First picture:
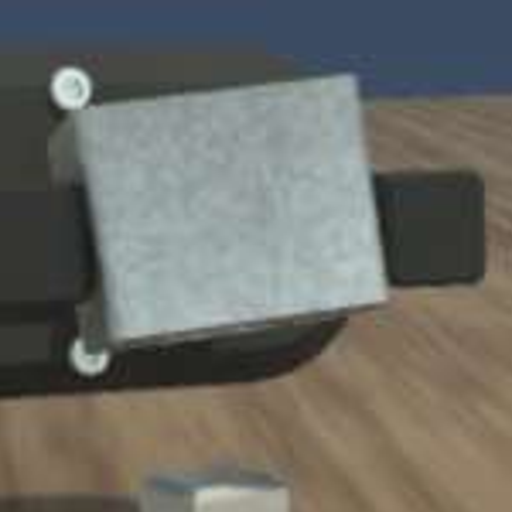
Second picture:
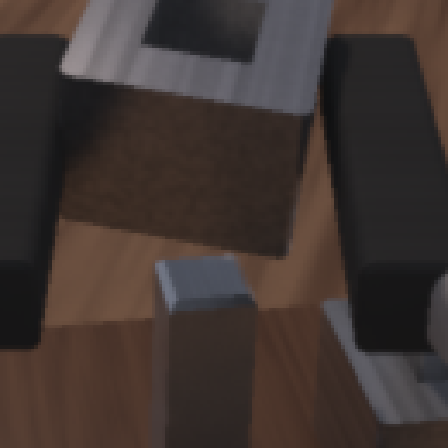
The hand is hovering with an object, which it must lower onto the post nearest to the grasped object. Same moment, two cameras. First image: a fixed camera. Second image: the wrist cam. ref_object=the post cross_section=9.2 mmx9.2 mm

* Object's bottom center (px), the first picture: [231, 331]
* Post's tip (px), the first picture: [212, 476]
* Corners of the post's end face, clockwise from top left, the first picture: [152, 475], [226, 462], [272, 476], [197, 490]
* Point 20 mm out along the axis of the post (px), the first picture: [199, 236]
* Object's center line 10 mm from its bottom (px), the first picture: [211, 208]
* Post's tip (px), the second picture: [205, 276]
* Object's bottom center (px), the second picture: [191, 166]
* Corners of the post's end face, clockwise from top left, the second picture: [164, 260], [232, 255], [248, 293], [177, 299]
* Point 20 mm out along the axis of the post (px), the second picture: [212, 105]
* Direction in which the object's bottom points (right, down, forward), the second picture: [-0.05, 0.80, 0.60]
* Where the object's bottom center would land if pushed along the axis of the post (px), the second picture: [187, 268]
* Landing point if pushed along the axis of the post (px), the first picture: [239, 477]

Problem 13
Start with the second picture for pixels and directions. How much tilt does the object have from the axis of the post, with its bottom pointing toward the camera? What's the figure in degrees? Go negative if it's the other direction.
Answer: -12

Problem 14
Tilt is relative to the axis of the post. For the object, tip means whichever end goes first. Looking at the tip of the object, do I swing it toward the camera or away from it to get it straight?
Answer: Toward

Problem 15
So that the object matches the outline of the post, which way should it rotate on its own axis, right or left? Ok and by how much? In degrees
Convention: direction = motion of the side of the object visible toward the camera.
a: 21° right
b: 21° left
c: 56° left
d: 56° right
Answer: a

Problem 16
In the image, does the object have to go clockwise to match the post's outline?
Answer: No.

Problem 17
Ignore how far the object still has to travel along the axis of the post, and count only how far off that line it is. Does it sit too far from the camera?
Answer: Yes.

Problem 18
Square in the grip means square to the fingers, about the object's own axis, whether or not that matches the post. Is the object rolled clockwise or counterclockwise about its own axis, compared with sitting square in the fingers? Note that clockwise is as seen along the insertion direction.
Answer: Clockwise

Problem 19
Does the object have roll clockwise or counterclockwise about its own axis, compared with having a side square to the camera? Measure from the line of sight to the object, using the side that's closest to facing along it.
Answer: Clockwise

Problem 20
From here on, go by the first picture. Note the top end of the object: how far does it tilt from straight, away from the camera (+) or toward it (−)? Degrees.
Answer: 11°
